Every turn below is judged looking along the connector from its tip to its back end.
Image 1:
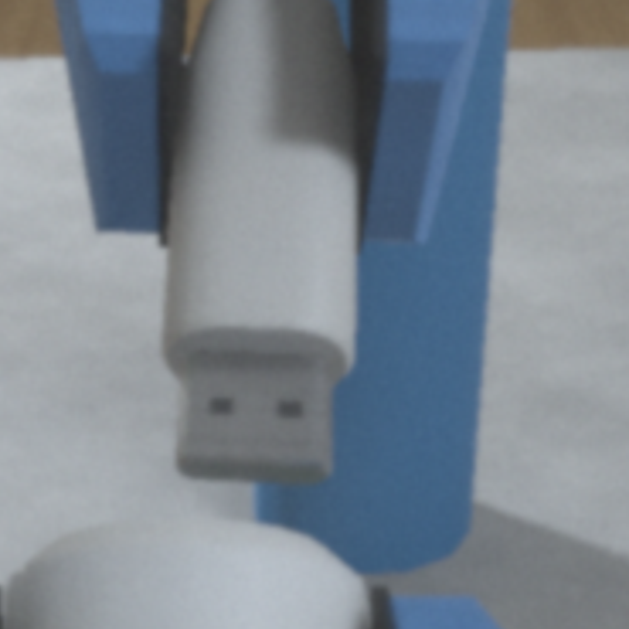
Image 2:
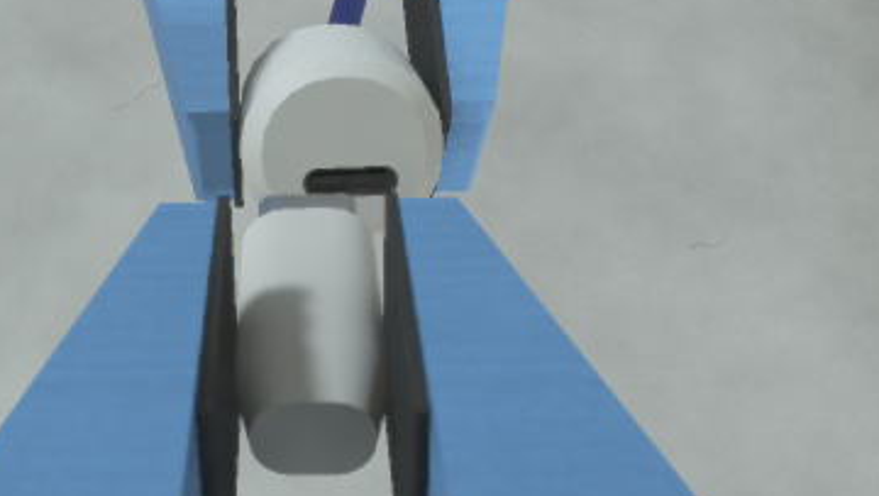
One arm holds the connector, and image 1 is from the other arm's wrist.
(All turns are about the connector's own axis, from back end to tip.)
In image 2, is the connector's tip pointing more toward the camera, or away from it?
away
